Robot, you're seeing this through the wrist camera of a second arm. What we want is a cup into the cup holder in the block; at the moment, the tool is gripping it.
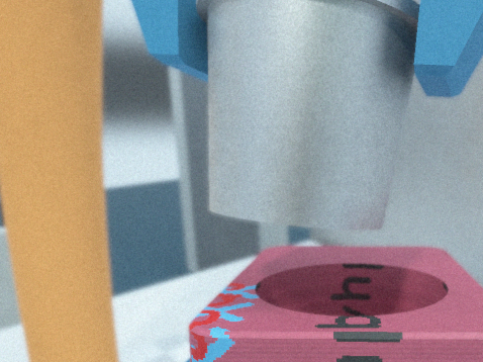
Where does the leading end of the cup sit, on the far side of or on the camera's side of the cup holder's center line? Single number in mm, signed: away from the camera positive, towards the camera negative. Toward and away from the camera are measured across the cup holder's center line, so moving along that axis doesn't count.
-3.5
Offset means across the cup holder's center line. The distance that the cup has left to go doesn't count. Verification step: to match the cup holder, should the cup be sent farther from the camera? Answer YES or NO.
YES
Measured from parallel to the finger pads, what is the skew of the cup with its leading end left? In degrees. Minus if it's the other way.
0.0
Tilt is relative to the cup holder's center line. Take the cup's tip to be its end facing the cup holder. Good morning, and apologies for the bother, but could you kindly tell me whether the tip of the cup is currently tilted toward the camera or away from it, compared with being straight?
Toward
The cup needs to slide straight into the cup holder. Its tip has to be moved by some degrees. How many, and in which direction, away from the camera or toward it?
2.6 degrees, away from the camera.
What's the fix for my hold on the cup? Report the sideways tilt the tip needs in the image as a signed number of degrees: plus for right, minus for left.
6.3°
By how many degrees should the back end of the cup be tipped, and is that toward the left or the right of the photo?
6.3°, toward the left.
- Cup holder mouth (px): (351, 284)
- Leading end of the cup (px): (298, 217)
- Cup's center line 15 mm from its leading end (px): (308, 119)
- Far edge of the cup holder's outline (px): (347, 263)
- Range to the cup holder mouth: 7.7 cm
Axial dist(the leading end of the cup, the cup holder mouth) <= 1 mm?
No
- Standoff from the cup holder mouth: 11.8 mm
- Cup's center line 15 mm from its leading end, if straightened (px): (296, 118)
